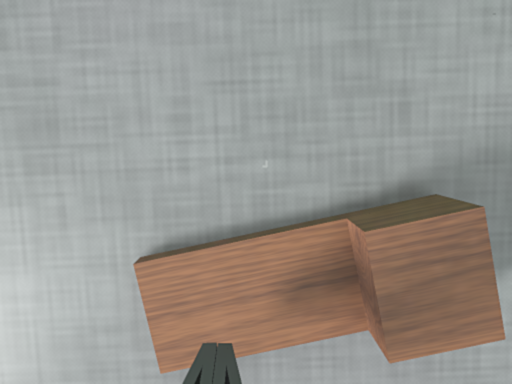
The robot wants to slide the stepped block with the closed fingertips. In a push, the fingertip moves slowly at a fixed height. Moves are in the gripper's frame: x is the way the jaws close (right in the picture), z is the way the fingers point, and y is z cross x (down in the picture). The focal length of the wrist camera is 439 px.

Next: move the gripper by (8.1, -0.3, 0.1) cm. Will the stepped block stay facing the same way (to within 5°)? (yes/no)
no

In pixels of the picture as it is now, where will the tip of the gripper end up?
(465, 352)

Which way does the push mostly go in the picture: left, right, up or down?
right
